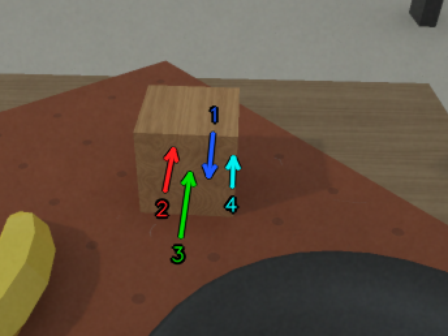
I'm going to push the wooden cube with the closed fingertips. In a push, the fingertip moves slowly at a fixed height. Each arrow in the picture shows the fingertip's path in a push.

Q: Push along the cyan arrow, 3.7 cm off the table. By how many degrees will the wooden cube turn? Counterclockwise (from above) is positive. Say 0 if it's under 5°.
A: 22
